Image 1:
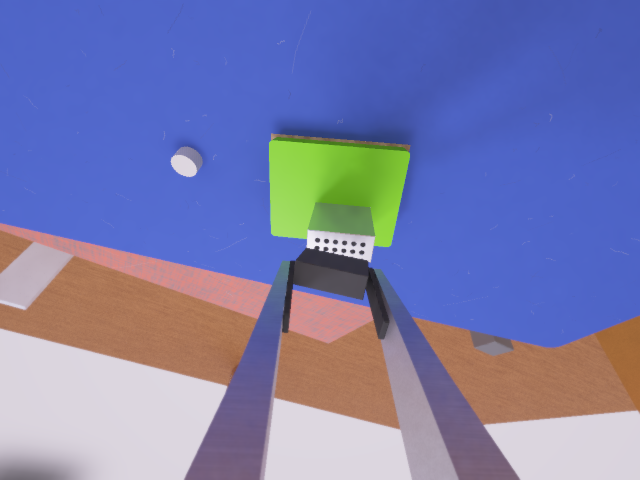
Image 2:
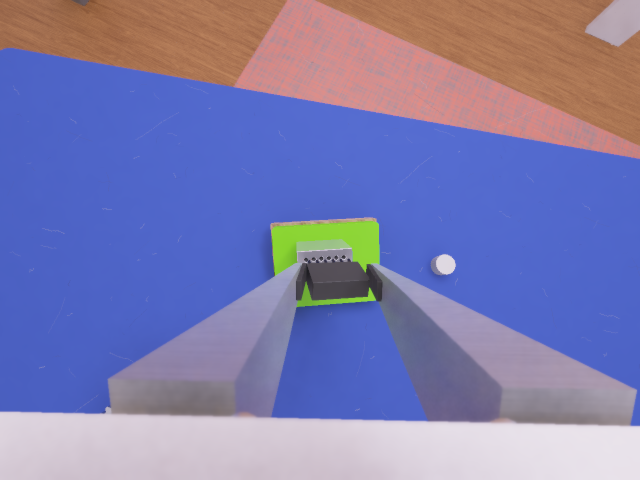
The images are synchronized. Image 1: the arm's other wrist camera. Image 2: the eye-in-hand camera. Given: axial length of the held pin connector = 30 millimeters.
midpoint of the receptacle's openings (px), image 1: (339, 246)
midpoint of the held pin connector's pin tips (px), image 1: (336, 259)
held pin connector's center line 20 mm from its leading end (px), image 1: (332, 272)
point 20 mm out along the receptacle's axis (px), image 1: (338, 266)
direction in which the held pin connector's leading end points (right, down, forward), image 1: [0.17, -0.23, 0.96]
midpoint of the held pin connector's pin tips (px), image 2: (328, 264)
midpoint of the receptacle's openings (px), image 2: (325, 262)
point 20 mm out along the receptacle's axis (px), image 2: (328, 269)
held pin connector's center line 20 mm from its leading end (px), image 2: (336, 280)
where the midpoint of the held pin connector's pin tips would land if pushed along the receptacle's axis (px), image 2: (326, 260)
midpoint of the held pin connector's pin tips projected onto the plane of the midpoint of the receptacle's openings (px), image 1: (337, 248)
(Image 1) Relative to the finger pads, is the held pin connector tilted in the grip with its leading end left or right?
right
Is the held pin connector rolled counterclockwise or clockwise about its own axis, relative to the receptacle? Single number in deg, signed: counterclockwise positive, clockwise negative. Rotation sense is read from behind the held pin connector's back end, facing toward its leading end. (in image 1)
-4
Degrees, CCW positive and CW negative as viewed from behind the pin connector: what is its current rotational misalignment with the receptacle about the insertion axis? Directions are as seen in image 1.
-4°
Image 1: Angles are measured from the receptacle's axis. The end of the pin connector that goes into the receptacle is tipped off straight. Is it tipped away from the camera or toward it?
away
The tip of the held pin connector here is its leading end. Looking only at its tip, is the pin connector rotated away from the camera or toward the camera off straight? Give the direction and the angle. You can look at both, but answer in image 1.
Away from the camera, 15°
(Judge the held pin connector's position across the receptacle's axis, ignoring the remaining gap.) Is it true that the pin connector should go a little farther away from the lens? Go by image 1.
No
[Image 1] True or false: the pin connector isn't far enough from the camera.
False
